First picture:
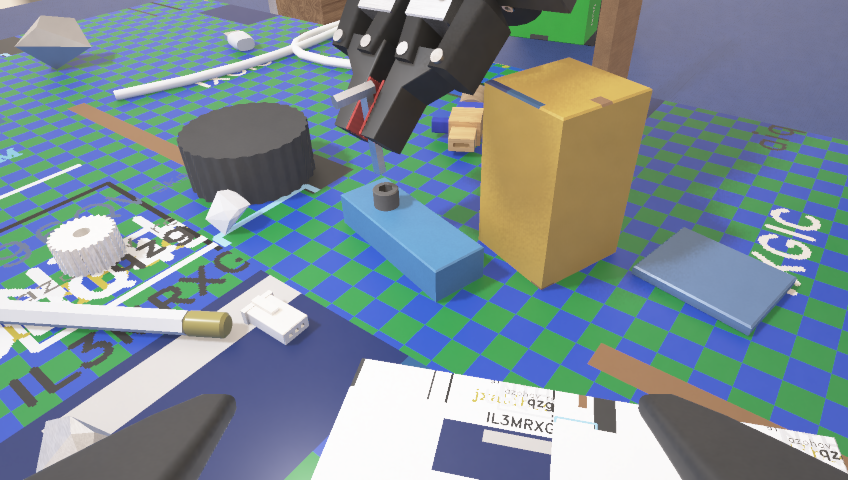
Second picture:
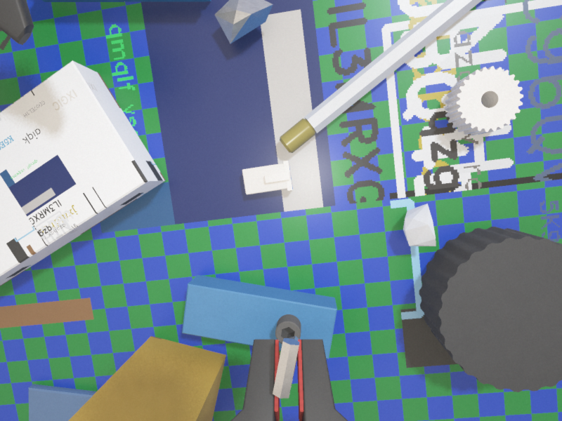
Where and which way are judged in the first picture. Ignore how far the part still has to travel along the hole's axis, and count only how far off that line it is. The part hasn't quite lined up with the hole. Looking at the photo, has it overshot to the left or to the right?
It has overshot to the left.

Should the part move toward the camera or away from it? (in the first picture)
toward

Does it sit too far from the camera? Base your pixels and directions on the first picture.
Yes.

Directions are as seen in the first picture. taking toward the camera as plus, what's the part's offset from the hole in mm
-2.2 mm

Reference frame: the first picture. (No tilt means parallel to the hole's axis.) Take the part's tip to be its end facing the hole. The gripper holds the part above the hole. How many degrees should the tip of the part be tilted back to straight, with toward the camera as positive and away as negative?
+7°

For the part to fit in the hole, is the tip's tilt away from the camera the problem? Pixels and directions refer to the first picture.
Yes

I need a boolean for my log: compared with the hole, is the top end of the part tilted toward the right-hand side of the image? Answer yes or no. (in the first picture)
no

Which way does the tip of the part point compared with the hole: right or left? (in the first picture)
Right
